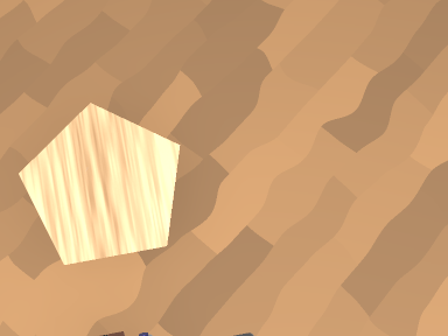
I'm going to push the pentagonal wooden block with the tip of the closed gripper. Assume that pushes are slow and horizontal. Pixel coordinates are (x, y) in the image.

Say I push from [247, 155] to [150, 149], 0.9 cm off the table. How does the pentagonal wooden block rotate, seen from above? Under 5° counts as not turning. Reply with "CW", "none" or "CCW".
CCW
